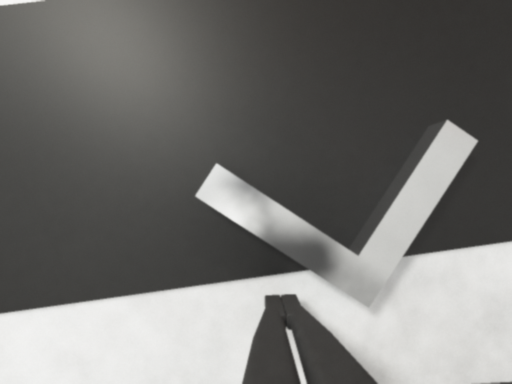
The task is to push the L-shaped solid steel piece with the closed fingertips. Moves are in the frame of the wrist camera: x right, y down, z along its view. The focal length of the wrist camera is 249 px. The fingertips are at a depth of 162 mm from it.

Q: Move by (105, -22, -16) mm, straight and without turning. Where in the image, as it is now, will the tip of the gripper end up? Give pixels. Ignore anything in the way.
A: (461, 274)

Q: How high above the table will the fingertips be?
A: 27 mm

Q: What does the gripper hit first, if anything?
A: The L-shaped solid steel piece
